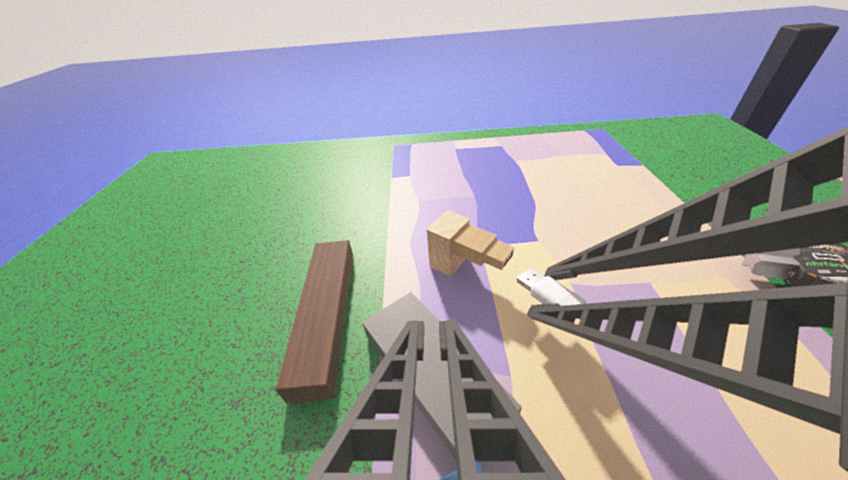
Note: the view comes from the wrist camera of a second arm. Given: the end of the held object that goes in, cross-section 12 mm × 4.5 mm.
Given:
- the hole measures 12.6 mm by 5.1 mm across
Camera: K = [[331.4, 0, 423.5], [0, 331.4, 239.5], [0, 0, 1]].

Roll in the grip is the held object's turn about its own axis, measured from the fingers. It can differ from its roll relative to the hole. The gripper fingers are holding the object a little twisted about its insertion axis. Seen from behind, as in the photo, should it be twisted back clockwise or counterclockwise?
Counterclockwise
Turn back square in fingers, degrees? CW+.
-23.1°
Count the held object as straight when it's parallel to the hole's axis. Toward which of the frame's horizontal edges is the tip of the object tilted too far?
Toward the top edge
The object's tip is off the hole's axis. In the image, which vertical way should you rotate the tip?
Down
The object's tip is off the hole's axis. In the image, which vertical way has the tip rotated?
Up
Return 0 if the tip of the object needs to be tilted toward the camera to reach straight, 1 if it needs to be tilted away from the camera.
0
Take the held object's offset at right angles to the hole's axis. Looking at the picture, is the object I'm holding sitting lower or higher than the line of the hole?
lower
